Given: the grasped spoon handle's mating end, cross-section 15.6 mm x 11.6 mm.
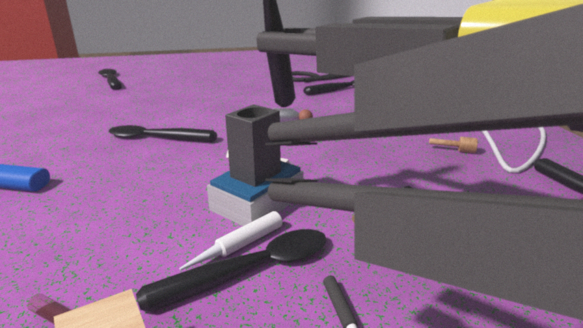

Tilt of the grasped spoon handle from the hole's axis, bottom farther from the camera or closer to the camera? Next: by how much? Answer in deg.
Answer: 6 degrees farther
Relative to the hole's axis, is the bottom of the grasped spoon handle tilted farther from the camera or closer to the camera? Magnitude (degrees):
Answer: 6 degrees farther
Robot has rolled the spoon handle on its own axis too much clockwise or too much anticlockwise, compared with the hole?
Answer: clockwise
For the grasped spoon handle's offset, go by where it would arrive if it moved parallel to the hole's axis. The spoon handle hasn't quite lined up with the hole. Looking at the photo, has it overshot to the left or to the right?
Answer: It has overshot to the right.
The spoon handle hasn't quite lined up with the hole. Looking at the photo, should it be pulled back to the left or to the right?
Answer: It should be pulled back to the left.
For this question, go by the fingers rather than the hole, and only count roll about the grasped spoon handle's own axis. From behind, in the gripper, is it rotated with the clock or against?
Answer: with
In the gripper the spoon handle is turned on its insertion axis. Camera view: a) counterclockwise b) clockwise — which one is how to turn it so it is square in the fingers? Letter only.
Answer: a
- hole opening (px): (252, 112)
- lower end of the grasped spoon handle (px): (286, 104)
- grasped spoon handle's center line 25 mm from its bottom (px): (280, 70)
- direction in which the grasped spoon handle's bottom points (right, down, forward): [0.14, 0.83, 0.54]
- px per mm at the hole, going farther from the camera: 0.5
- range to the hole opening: 29.0 cm
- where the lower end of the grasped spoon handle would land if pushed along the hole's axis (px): (286, 109)
